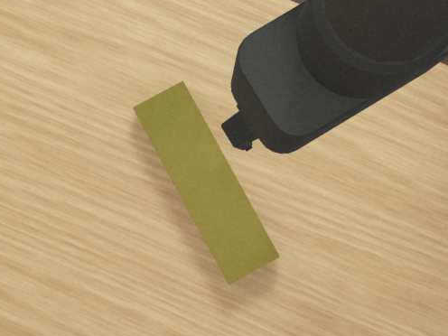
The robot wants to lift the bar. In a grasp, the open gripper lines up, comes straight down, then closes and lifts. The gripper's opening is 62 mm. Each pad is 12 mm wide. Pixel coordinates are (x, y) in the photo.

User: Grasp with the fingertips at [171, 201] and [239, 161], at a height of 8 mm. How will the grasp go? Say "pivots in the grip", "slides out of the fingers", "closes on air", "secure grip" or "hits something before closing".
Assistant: secure grip
